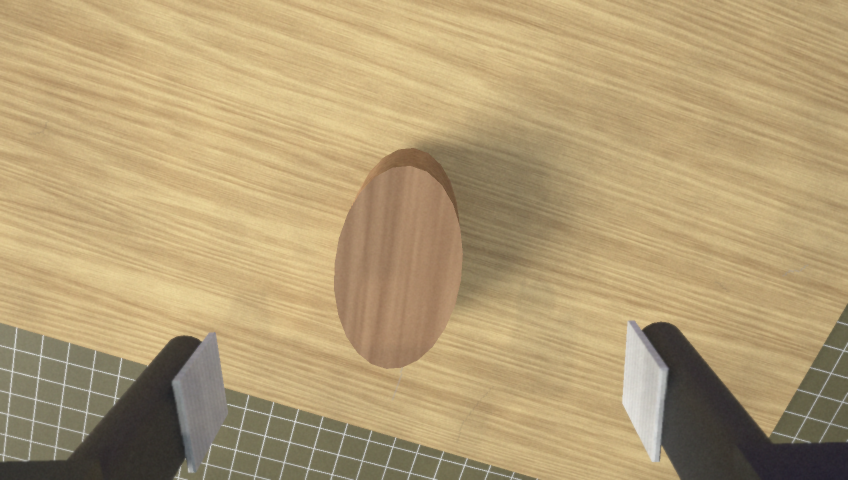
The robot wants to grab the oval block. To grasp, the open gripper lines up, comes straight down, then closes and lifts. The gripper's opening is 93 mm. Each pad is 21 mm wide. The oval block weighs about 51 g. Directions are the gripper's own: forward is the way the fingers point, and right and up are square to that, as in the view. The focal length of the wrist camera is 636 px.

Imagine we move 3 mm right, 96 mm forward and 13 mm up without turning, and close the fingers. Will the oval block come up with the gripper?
Yes.

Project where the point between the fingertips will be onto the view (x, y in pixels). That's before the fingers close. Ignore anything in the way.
(434, 205)

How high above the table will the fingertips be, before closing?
11 mm
